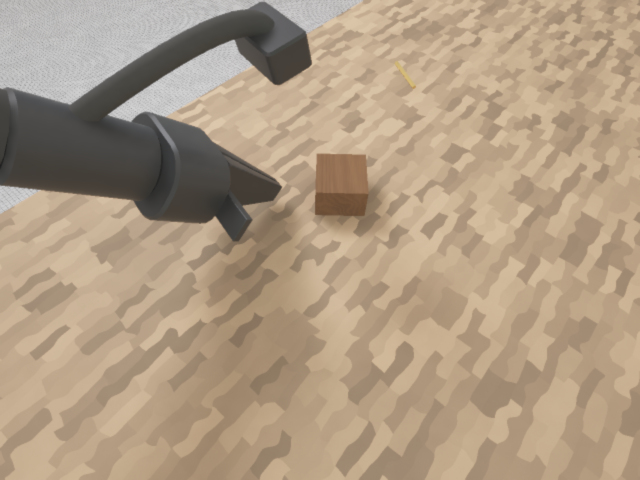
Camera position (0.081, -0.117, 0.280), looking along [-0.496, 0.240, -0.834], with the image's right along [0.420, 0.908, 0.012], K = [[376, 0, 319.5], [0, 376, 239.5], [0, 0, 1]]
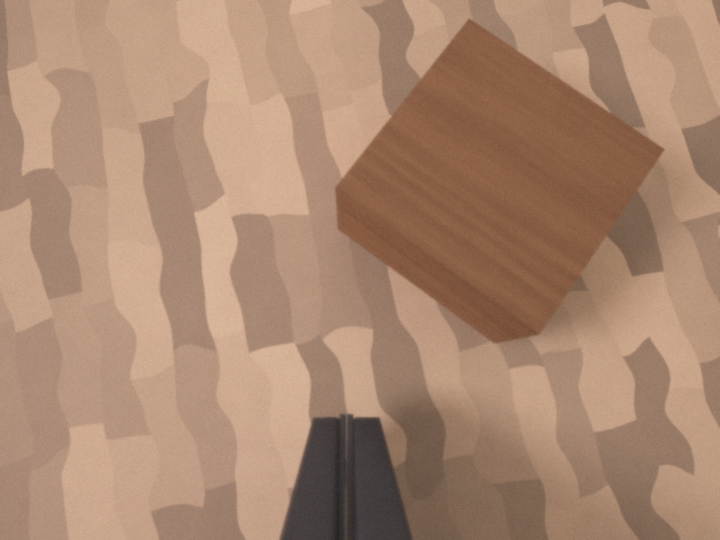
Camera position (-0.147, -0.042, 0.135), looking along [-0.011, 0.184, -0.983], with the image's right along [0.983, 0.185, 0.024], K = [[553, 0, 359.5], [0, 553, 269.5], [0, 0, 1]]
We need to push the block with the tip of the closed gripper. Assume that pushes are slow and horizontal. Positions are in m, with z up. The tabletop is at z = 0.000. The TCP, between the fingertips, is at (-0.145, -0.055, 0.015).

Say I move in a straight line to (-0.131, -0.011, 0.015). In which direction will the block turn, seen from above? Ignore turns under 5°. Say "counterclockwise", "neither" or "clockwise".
neither

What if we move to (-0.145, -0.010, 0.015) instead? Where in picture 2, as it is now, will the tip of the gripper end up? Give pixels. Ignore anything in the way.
(384, 231)

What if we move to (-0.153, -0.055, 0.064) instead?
(281, 472)
